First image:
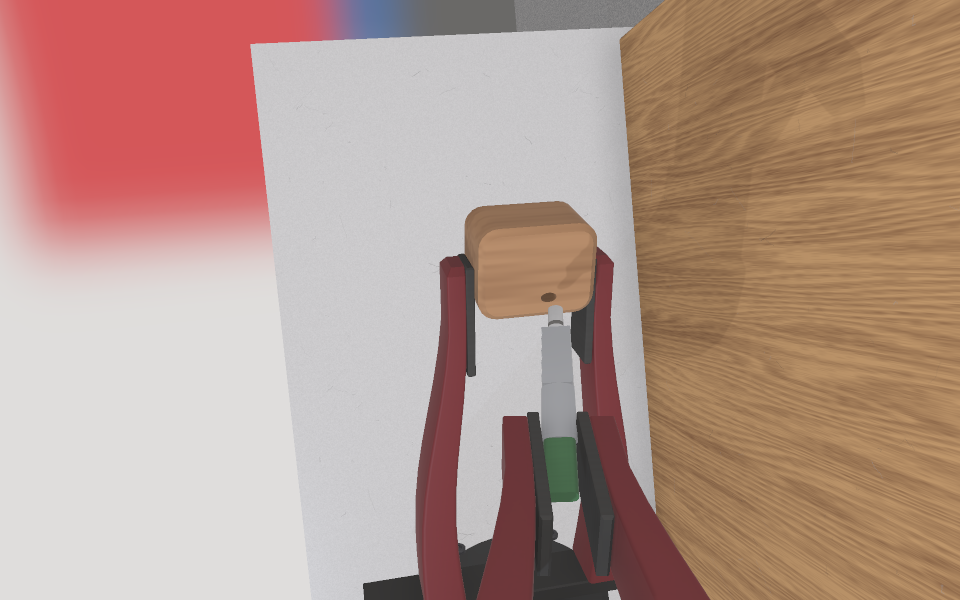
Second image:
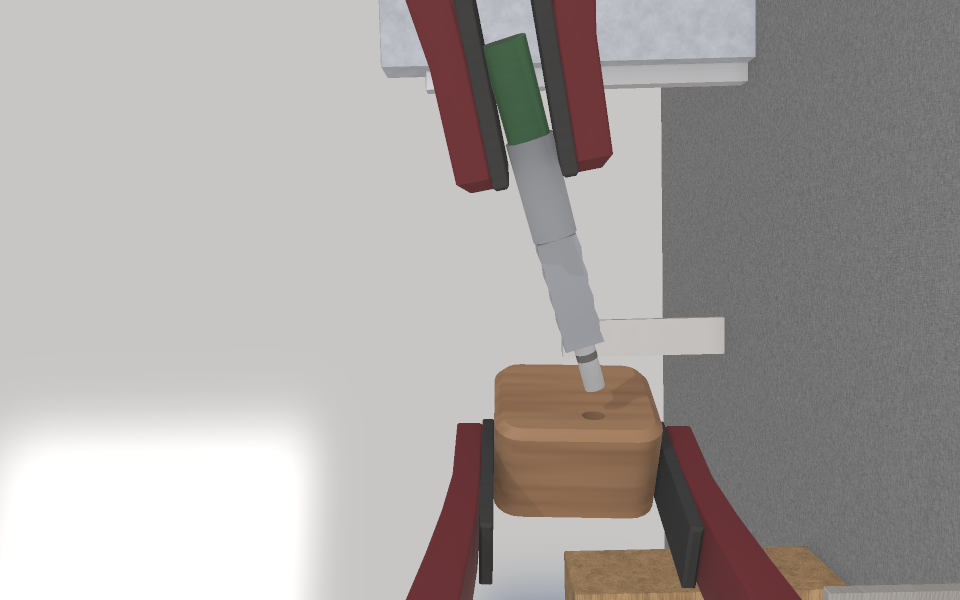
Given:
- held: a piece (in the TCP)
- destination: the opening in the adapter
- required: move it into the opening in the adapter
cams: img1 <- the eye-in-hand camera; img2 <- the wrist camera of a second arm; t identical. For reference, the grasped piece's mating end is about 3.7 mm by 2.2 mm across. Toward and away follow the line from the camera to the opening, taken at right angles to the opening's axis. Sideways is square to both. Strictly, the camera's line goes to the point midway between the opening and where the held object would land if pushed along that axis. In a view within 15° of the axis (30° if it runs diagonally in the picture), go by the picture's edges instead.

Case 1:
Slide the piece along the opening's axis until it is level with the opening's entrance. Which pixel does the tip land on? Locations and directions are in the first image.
[548, 298]
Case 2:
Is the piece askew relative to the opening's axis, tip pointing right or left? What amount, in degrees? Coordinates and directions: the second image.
right, 15 deg
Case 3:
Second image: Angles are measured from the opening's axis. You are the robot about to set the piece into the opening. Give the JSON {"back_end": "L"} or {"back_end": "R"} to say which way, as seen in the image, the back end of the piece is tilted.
{"back_end": "L"}
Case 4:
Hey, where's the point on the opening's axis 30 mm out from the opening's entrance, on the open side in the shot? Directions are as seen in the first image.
[587, 354]
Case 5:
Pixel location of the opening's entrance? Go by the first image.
[548, 297]
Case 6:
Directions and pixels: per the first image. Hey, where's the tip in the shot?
[555, 308]
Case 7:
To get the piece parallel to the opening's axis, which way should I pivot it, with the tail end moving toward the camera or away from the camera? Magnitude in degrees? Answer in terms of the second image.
away, 8 deg
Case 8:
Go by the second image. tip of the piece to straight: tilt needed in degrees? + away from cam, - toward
-8°
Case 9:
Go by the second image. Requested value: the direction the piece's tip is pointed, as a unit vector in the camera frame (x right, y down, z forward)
[0.28, 0.81, 0.51]
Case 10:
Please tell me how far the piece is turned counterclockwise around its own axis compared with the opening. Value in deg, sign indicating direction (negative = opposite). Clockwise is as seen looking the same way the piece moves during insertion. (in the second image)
+7
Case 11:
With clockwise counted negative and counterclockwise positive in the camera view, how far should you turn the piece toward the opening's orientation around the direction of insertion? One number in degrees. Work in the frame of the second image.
-7°
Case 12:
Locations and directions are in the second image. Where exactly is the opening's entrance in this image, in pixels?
[593, 415]
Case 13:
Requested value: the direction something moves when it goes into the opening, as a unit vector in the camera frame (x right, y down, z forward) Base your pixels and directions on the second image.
[0.00, 0.89, 0.45]
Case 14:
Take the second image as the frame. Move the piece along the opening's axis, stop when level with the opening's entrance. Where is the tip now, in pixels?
[592, 416]
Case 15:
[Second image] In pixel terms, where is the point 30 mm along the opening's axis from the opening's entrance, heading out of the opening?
[606, 268]
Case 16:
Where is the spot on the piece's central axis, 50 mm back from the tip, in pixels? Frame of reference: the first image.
[559, 444]
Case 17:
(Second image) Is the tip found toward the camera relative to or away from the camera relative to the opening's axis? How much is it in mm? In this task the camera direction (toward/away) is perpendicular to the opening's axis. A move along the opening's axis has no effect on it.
toward, 0.2 mm
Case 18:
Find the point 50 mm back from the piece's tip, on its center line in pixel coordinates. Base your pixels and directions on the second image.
[527, 132]
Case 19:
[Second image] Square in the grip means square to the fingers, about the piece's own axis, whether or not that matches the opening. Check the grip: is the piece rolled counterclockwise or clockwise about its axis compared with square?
counterclockwise
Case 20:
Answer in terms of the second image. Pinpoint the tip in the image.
[595, 387]
